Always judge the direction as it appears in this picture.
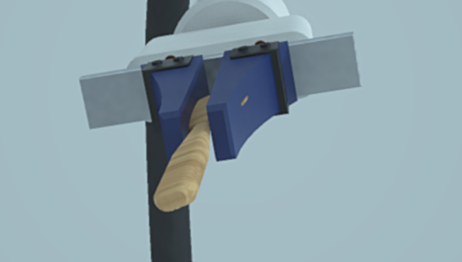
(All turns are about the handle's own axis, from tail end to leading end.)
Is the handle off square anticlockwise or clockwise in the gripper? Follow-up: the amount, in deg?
13° anticlockwise

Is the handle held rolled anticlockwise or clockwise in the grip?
Anticlockwise

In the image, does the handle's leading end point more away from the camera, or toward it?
Toward
